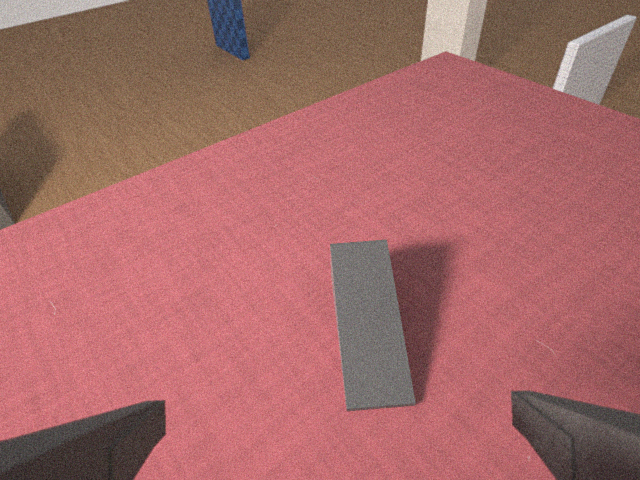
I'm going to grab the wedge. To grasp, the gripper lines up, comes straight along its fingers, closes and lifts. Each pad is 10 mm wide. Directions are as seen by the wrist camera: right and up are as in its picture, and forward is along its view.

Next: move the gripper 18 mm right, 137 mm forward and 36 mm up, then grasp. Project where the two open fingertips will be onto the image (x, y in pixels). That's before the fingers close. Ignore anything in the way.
[273, 268] and [442, 263]

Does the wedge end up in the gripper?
No
